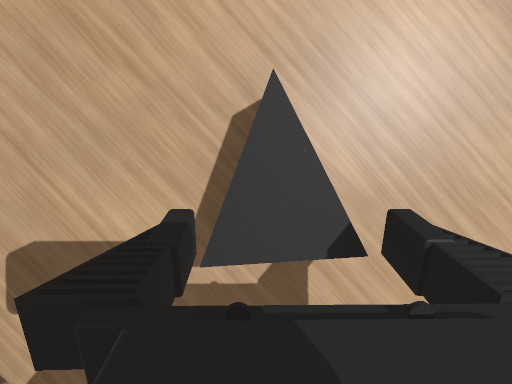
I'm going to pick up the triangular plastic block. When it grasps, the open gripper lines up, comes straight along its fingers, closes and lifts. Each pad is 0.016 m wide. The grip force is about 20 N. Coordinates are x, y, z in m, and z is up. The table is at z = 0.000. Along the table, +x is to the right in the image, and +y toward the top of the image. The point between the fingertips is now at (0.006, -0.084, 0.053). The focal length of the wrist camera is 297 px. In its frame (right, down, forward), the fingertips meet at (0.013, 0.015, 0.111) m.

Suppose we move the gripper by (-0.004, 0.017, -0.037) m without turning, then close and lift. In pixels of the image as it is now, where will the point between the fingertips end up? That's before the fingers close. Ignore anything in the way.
(271, 183)

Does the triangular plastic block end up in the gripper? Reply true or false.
true

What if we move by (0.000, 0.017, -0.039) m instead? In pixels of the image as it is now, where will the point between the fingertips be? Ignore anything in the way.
(280, 183)

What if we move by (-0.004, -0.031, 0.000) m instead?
(279, 313)

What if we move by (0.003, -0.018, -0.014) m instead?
(291, 267)

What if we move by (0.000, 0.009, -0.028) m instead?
(282, 201)

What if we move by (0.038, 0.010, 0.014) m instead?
(411, 208)
